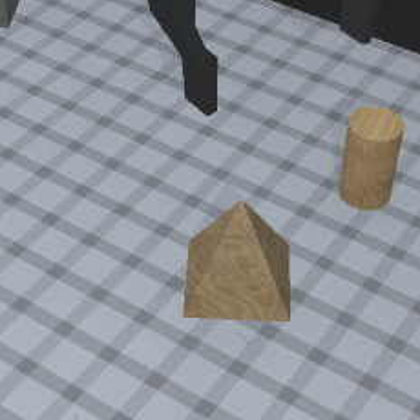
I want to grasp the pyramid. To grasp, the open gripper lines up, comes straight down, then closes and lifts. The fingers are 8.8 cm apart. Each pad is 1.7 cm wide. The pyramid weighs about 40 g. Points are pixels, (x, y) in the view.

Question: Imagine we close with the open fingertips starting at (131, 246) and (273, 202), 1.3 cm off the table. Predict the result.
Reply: It slips out as the fingers close.
